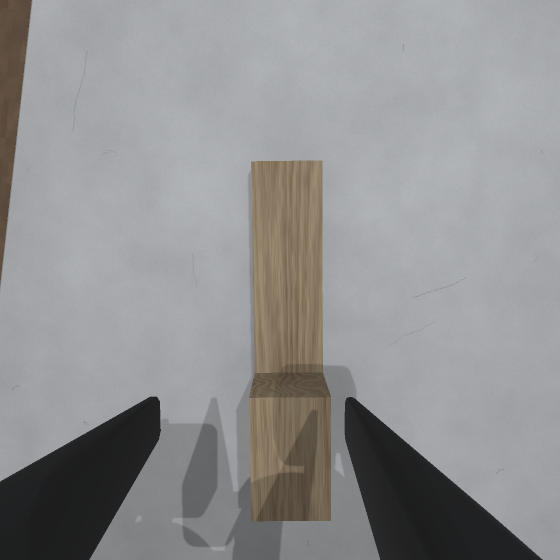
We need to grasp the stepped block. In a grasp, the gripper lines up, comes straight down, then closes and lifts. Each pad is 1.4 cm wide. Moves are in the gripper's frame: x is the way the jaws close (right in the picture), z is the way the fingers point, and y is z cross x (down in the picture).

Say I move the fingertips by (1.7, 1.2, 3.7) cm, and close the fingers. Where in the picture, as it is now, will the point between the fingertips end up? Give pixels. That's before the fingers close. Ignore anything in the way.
(298, 404)

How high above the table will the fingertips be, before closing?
3.5 cm

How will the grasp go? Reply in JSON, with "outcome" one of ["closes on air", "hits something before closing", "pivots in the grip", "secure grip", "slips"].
{"outcome": "secure grip"}
